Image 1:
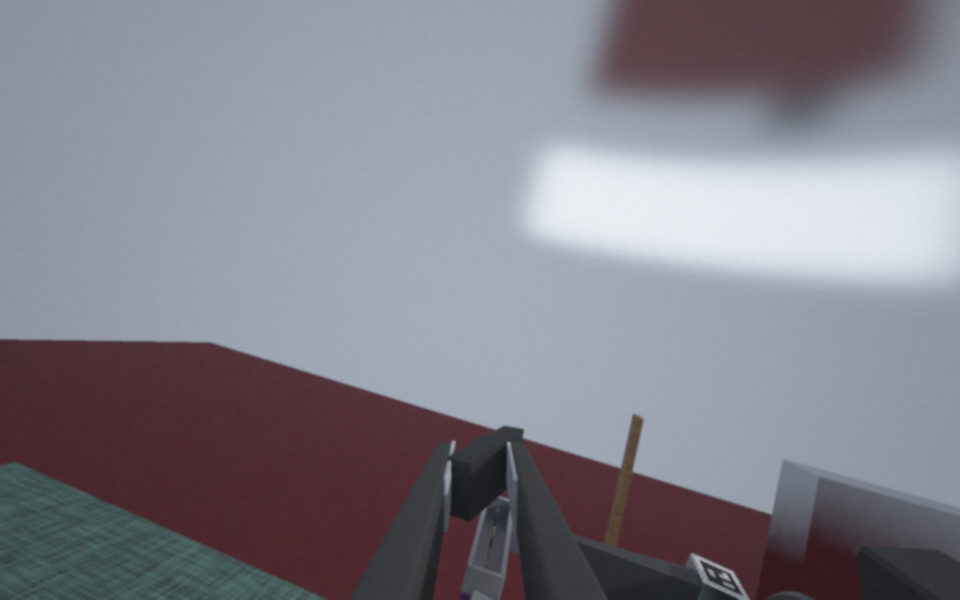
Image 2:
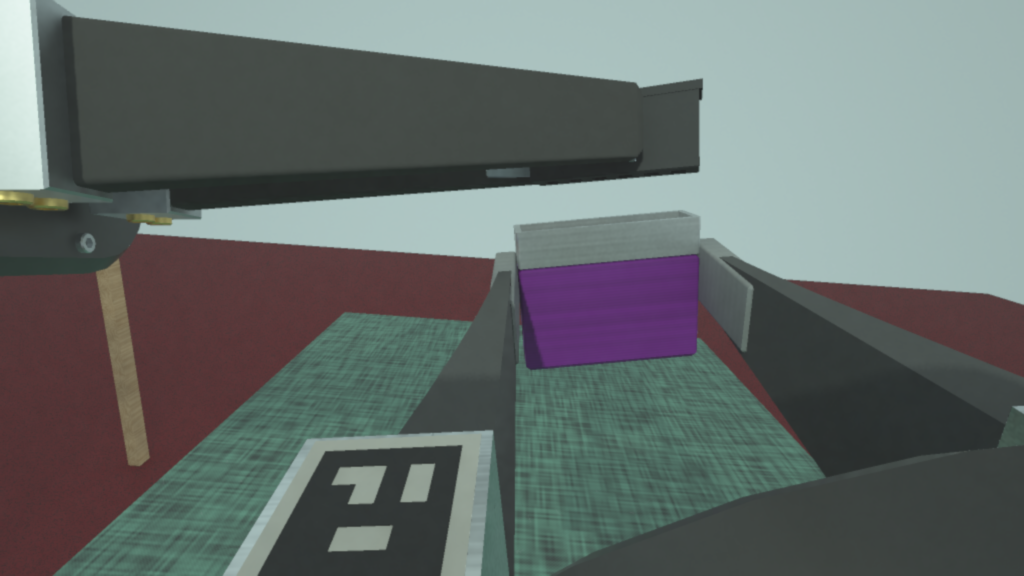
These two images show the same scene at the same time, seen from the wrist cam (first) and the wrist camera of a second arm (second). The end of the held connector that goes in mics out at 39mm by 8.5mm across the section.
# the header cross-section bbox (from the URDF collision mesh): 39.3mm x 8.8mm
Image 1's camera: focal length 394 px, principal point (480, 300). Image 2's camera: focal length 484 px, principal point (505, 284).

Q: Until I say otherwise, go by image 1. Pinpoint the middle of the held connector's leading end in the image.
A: (489, 494)
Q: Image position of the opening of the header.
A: (494, 528)
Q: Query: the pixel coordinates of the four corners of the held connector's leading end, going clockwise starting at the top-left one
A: (447, 515), (503, 472), (522, 476), (470, 522)
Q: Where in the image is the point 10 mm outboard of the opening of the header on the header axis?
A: (501, 502)
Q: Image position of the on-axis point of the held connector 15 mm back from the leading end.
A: (489, 452)
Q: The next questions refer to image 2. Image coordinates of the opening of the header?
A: (603, 220)
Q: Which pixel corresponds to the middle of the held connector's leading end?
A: (612, 177)
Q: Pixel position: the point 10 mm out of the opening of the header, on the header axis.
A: (601, 178)
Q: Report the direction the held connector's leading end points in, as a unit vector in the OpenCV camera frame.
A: [0.03, 1.00, 0.05]
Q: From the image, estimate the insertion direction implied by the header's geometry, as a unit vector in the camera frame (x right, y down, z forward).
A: [0.08, 0.96, 0.28]
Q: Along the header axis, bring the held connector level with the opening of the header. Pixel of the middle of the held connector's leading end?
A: (613, 216)
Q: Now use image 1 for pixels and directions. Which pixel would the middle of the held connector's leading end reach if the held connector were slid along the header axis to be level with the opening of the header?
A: (482, 518)
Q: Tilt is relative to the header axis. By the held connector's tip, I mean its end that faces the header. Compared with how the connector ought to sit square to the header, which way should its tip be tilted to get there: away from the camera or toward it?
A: Away from the camera
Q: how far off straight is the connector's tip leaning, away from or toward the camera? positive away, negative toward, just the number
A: -3°
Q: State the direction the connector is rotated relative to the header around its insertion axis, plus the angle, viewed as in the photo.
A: clockwise, 22°
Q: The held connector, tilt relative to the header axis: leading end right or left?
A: Right
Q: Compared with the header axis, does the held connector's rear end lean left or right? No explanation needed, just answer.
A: Left
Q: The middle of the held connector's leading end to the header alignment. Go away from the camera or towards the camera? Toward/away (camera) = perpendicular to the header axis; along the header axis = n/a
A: Towards
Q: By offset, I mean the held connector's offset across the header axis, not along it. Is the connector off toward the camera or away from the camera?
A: away from the camera
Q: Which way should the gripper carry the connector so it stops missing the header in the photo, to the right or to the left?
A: It should carry it to the right.
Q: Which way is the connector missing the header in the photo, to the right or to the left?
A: It's missing it to the left.
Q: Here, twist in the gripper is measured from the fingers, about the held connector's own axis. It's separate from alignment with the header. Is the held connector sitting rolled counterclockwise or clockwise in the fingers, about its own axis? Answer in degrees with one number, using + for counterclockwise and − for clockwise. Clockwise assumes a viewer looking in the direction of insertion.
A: -30
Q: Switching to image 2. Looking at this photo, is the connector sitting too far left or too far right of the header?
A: It's sitting too far right.
